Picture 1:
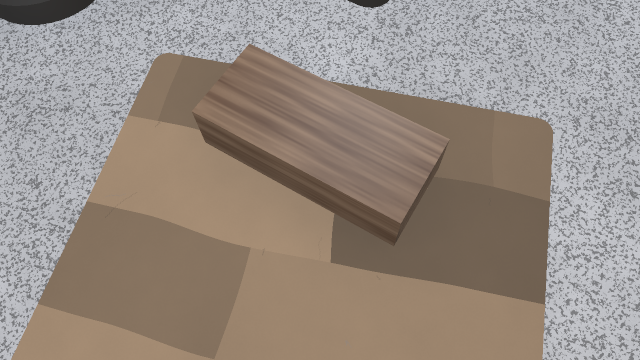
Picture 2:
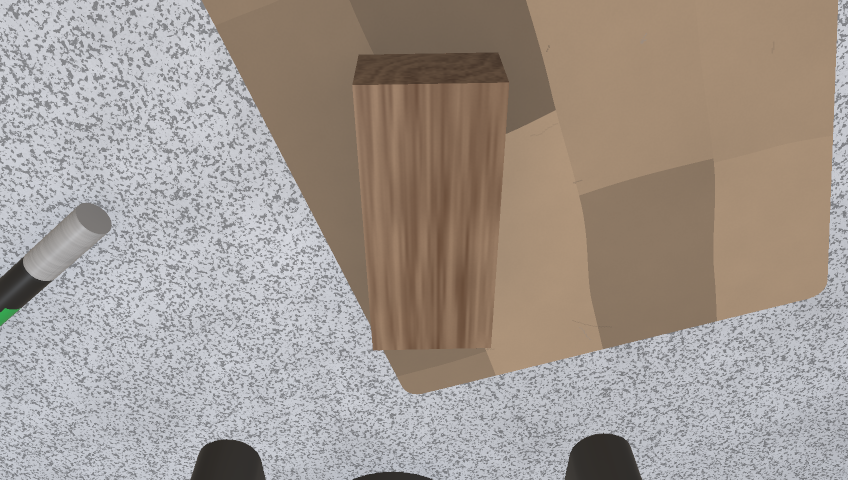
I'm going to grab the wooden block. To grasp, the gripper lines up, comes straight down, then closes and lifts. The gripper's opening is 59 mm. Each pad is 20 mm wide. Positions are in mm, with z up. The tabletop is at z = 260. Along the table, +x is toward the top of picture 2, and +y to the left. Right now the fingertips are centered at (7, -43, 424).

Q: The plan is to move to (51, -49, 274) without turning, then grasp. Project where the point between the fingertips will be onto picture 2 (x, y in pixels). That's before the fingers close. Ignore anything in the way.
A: (429, 21)

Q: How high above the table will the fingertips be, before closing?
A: 14 mm

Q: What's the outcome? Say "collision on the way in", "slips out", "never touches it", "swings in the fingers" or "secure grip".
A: never touches it

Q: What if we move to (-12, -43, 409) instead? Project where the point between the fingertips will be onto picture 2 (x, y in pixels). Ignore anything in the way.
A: (416, 462)

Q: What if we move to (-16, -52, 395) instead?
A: (449, 421)

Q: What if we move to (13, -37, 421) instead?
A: (382, 435)

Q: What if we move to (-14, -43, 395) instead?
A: (415, 419)

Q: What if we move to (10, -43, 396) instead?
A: (414, 349)

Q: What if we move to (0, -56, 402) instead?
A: (471, 403)
